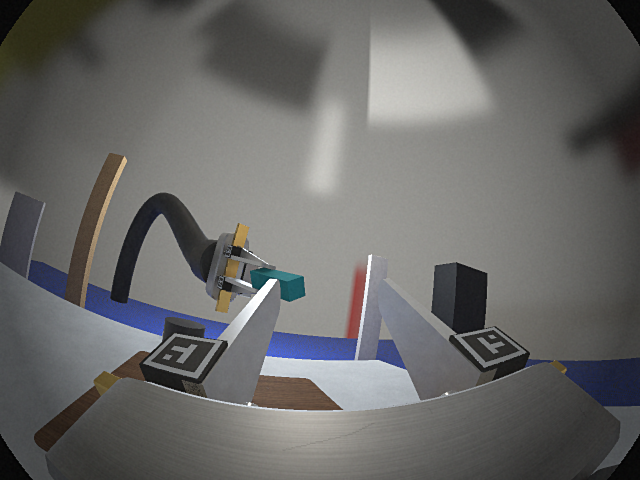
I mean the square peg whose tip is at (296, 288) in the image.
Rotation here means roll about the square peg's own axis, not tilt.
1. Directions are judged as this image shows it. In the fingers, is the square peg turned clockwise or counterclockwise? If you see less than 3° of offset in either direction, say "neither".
Counterclockwise

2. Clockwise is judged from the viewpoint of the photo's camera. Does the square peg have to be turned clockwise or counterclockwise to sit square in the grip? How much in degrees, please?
25.2° clockwise

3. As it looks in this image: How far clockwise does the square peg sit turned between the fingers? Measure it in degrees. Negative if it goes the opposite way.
-25.2

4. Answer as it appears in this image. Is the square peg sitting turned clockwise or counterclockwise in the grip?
Counterclockwise
